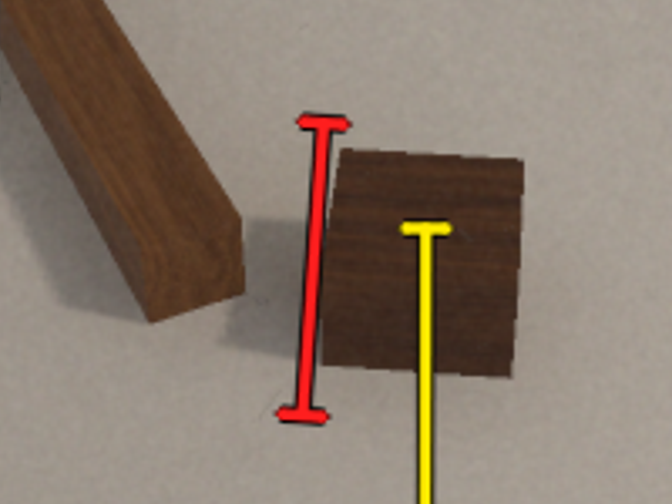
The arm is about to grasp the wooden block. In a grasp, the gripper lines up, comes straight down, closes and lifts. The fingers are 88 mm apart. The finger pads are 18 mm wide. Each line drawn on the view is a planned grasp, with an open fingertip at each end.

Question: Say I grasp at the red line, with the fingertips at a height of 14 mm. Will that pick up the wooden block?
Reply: Yes
